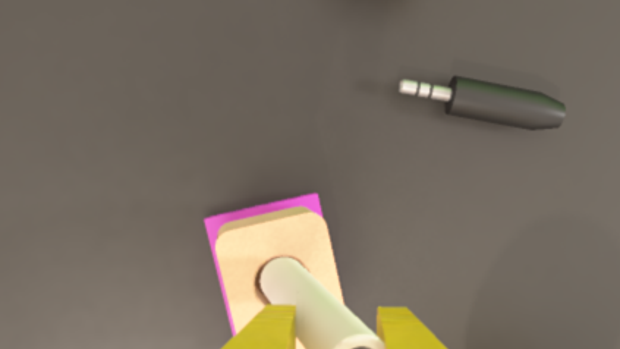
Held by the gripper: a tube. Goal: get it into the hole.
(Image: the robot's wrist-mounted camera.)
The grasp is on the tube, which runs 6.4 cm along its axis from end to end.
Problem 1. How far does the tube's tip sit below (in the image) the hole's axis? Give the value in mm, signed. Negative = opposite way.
-2
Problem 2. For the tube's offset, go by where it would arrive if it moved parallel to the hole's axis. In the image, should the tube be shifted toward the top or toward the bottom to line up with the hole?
Toward the bottom
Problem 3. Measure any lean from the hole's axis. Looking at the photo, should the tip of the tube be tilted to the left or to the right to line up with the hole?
To the right.
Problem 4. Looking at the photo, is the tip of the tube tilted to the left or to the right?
To the left.
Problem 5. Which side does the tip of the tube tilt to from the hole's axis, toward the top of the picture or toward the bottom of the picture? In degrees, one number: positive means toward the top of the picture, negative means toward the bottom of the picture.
4.6
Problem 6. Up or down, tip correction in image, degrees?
Down 4.6°
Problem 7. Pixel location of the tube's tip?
(283, 280)
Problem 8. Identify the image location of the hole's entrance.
(282, 284)
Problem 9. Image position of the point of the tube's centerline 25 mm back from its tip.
(307, 306)
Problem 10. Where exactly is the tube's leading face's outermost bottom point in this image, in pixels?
(283, 302)
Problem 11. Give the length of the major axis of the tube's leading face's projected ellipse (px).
47
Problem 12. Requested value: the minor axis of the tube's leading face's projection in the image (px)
44
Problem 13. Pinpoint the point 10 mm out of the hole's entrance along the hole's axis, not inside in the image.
(285, 290)
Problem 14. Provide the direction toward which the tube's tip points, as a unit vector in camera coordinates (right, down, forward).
[-0.25, -0.25, 0.94]
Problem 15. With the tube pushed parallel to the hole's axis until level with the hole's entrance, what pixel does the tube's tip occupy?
(282, 277)
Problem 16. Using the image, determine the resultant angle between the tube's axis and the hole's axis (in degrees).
8.7
